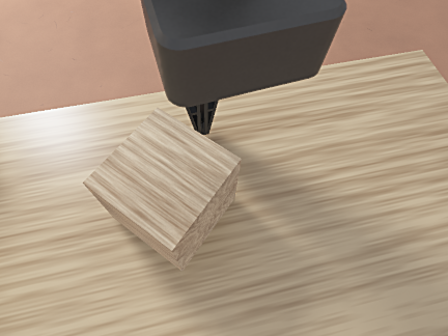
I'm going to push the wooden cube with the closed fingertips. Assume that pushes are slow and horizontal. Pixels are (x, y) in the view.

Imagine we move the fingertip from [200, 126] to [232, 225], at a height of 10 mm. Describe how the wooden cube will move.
It slides, and turns clockwise by about 35° (seen from above).
